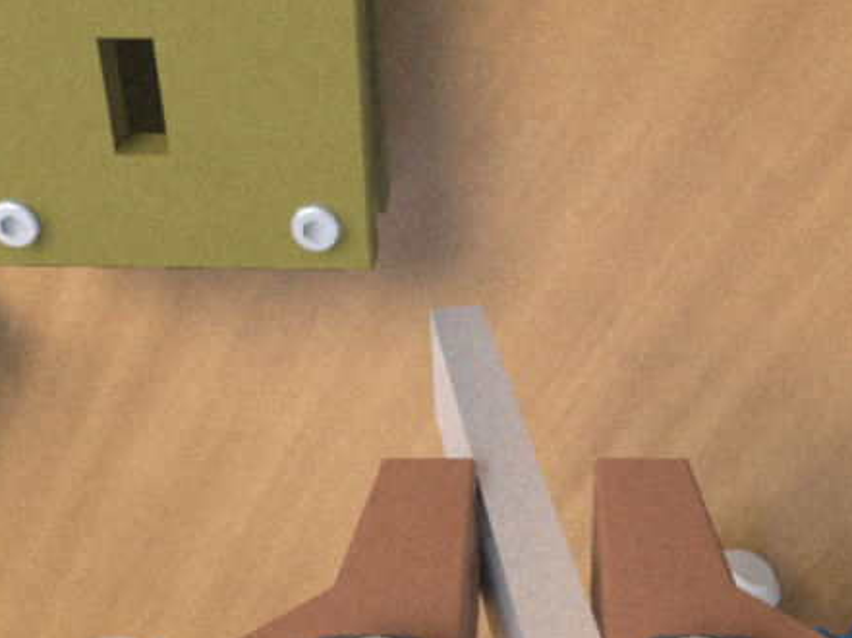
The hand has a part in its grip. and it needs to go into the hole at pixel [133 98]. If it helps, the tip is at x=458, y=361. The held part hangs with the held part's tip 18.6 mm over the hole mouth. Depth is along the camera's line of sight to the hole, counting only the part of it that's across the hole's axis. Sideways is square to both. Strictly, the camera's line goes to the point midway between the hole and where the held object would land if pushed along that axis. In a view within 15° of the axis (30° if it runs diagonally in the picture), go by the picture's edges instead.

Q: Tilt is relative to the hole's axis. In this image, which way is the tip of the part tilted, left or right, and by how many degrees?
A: Left, 9 degrees
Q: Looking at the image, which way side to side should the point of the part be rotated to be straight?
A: Right
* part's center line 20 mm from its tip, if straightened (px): x=446, y=492
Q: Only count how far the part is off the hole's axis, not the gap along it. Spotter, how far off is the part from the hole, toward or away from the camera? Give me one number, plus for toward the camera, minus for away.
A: -5.6 mm
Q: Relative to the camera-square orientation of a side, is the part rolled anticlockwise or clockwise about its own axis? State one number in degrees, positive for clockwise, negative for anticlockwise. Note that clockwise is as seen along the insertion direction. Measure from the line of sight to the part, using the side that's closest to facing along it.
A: 13
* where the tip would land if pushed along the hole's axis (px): x=466, y=266
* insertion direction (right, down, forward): [0.00, -0.56, 0.83]
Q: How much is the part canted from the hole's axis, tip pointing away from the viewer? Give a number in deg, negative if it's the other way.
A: 7
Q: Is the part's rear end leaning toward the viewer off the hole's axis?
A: yes
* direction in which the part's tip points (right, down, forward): [-0.19, -0.51, 0.84]
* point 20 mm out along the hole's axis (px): x=76, y=185
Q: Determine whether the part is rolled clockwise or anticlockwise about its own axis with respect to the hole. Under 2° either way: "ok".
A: ok
